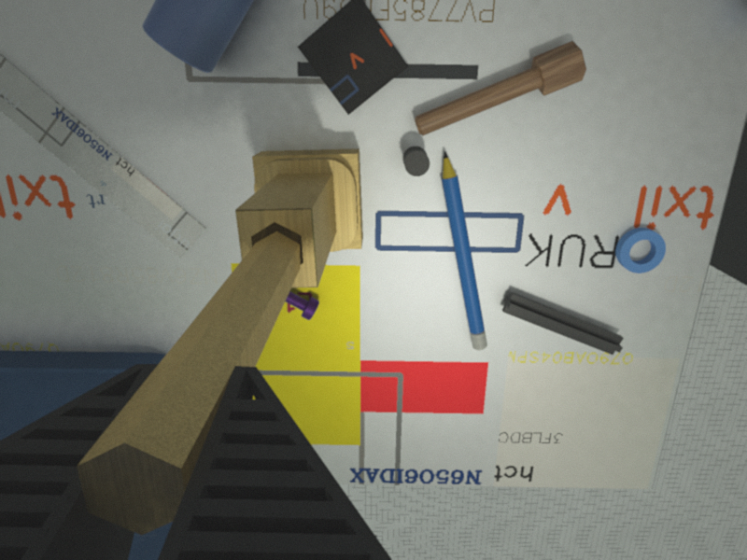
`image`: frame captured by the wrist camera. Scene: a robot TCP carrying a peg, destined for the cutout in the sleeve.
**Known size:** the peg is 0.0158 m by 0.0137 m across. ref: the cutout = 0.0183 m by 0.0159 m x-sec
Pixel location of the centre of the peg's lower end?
[278, 255]
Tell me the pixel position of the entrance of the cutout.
[277, 249]
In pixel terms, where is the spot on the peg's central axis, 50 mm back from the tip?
[234, 326]
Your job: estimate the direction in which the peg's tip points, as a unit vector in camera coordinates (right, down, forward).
[0.00, -0.36, 0.93]
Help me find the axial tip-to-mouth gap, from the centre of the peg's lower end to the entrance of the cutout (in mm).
2.3 mm
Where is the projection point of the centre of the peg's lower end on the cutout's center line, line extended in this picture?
[276, 252]
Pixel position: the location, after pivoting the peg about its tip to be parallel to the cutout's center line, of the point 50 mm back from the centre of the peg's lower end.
[234, 325]
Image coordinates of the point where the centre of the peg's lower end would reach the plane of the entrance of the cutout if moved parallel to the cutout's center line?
[279, 253]
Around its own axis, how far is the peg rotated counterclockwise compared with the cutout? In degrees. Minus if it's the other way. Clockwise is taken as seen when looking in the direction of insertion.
-3
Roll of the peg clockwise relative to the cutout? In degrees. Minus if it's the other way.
+3
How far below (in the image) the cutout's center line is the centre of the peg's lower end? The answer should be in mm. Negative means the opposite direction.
+1.2
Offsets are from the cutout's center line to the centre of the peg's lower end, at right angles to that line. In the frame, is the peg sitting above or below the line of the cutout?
Below
